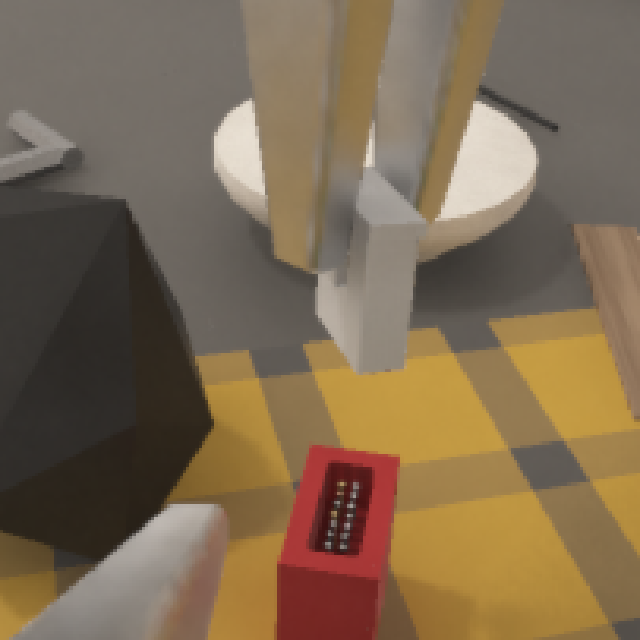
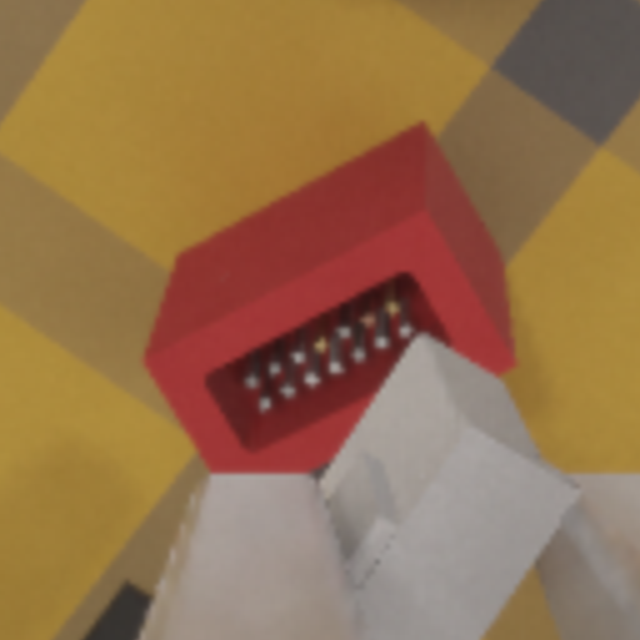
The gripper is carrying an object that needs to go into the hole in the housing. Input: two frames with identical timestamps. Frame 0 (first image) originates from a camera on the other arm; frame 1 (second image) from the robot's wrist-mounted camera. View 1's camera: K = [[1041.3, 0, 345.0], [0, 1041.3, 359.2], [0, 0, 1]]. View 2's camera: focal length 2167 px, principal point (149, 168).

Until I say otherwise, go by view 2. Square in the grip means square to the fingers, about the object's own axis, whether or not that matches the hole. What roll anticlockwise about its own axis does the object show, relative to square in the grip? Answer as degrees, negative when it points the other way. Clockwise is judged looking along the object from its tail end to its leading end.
-32
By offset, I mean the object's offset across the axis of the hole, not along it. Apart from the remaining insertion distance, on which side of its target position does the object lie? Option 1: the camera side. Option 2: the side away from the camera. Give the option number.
1
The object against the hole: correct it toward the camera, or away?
away
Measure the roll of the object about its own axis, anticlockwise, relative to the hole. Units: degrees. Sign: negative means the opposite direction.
27
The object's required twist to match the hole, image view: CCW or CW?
CW
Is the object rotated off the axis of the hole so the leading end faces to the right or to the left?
left
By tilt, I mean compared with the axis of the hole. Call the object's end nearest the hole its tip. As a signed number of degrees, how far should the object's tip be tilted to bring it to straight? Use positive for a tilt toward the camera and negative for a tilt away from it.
+4°
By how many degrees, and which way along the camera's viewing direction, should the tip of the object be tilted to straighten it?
4° toward the camera
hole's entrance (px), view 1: (342, 506)
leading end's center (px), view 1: (358, 340)
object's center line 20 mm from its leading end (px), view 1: (371, 195)
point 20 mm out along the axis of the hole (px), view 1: (350, 396)
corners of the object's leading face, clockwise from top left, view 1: (314, 313), (359, 308), (405, 370), (356, 376)
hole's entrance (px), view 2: (327, 363)
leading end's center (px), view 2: (388, 468)
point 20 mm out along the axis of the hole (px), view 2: (316, 475)
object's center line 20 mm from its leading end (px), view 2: (428, 600)
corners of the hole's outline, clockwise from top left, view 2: (199, 377), (409, 266), (457, 349), (248, 457)
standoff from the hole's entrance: 25.0 mm
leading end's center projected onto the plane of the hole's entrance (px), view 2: (391, 329)
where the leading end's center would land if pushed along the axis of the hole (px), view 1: (348, 480)
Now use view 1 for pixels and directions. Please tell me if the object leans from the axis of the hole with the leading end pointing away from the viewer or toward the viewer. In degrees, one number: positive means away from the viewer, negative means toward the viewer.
-8
